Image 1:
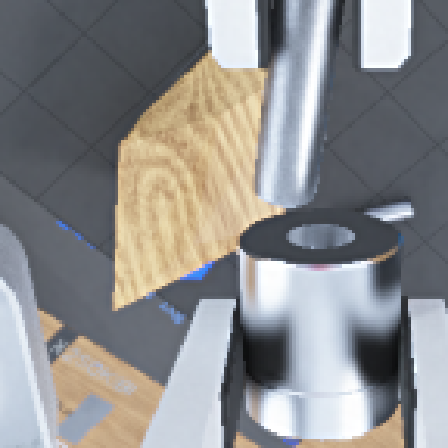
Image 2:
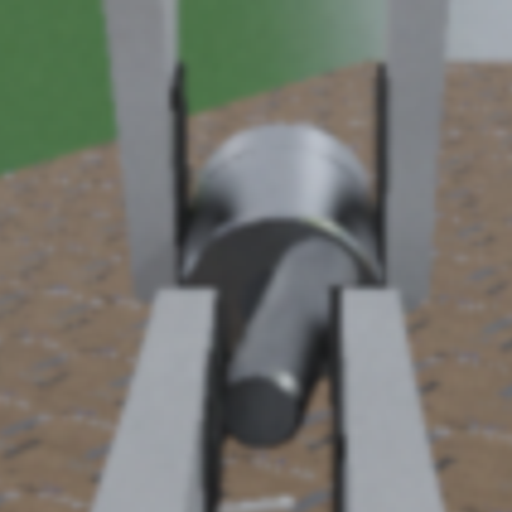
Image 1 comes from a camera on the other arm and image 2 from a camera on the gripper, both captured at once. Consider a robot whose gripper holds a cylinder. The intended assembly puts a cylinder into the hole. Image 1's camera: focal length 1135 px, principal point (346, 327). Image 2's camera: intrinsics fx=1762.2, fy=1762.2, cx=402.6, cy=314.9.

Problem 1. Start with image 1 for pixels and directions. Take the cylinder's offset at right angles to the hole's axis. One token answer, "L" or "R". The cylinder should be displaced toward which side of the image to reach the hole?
R

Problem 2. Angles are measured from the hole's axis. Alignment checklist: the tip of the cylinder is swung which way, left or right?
left

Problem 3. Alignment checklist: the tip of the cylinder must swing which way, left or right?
right

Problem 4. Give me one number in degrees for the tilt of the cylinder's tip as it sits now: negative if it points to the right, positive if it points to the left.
+8.1°

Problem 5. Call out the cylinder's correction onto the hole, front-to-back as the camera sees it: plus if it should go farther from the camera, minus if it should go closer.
+7 mm

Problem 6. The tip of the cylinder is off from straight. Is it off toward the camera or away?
away
